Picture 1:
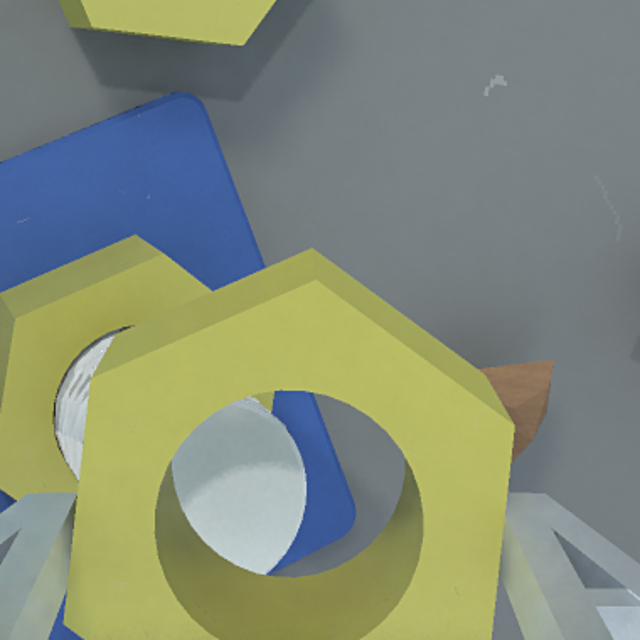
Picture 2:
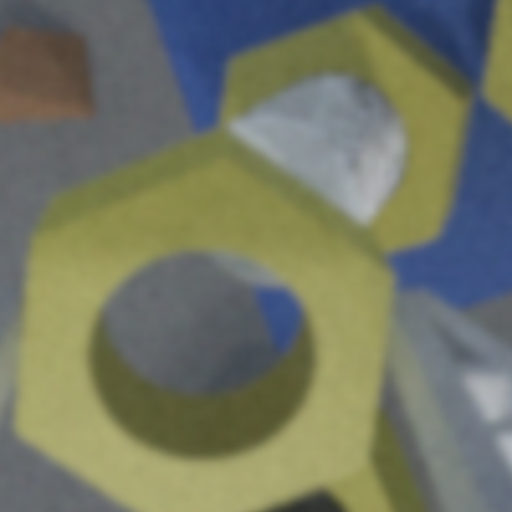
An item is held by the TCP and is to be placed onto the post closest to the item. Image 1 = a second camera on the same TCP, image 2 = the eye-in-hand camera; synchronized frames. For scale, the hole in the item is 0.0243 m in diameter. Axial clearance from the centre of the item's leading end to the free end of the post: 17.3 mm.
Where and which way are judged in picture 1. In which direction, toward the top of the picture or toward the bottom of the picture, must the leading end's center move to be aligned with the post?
Down

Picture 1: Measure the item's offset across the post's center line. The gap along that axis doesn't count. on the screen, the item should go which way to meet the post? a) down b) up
a

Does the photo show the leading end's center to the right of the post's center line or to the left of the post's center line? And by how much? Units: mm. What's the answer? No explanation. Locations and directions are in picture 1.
3.8 mm right

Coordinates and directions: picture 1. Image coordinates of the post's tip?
(212, 499)

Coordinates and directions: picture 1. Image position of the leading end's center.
(288, 460)

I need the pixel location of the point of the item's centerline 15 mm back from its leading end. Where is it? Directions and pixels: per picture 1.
(288, 505)

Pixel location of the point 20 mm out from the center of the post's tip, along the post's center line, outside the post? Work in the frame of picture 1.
(260, 559)

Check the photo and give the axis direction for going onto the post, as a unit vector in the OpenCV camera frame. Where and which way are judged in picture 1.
[-0.29, -0.01, 0.96]

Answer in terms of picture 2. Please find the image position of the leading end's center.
(202, 302)

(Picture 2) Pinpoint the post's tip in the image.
(269, 202)

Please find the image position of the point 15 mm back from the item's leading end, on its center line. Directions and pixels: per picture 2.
(202, 342)

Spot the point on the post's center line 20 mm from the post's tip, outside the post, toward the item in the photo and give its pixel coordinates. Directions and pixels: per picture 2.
(226, 238)

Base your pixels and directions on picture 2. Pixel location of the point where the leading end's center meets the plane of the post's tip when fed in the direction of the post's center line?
(241, 266)

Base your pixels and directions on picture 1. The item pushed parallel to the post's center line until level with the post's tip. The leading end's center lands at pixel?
(244, 418)

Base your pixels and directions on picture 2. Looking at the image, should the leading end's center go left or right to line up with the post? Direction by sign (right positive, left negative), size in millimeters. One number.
3.8

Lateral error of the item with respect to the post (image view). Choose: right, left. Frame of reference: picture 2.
Left
